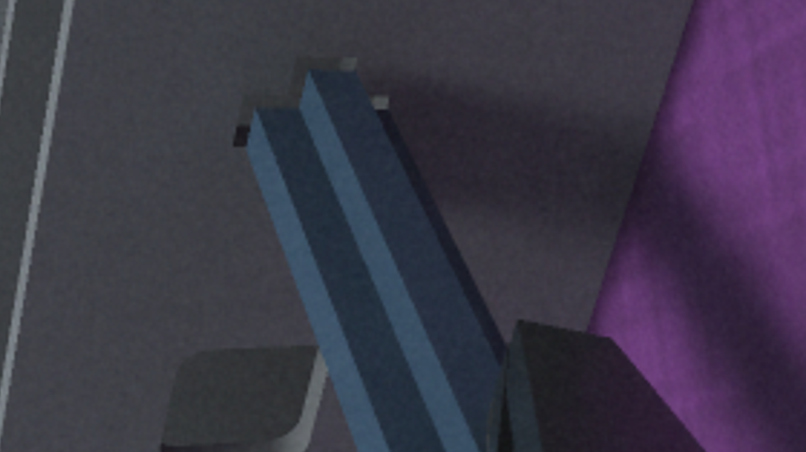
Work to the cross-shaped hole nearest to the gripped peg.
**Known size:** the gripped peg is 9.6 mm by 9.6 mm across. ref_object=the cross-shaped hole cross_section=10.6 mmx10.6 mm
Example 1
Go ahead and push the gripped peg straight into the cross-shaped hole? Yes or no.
Yes. It's lined up and straight, so slide it straight in.
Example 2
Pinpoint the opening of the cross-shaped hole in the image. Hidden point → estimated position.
(311, 121)
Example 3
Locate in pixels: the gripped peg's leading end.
(318, 128)
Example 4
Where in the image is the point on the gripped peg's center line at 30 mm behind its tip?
(453, 439)
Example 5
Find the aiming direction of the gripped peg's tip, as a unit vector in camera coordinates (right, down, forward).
[-0.34, -0.46, 0.82]
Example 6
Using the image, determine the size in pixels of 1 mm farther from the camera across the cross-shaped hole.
11.4
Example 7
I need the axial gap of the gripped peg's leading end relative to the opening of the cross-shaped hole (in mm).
1.2 mm
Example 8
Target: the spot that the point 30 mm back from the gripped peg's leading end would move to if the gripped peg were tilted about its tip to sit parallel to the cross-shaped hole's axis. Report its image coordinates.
(453, 438)
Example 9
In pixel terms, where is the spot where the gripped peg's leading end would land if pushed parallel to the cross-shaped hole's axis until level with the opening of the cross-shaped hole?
(313, 118)
